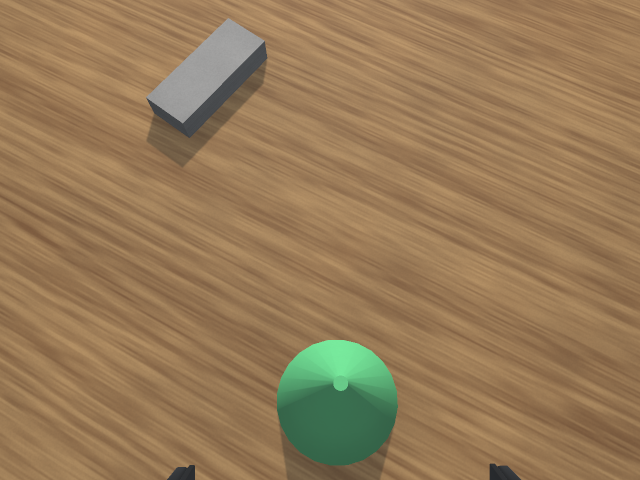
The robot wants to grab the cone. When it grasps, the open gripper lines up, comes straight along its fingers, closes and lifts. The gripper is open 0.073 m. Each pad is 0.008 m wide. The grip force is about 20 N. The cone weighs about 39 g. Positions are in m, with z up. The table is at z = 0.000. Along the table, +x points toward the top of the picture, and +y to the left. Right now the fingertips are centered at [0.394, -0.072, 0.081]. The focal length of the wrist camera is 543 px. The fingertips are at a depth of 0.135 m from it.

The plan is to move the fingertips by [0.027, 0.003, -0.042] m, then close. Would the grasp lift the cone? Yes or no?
Yes

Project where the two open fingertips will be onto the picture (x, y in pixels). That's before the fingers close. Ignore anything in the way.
[222, 385] and [437, 383]

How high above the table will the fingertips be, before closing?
0.039 m
